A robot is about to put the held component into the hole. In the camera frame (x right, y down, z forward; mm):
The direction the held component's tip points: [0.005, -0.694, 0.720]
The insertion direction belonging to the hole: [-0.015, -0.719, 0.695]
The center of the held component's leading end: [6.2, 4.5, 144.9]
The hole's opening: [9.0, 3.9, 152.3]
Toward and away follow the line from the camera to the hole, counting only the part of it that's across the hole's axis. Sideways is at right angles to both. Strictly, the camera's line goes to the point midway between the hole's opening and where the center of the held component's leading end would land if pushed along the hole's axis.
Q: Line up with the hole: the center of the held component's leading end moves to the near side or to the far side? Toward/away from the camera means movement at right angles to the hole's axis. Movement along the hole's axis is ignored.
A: Far side
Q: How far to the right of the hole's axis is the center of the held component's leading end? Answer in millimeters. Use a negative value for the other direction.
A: -2.4
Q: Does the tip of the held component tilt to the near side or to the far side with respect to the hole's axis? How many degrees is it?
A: 2 deg to the far side
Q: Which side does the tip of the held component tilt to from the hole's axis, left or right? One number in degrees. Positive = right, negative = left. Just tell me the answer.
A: +1
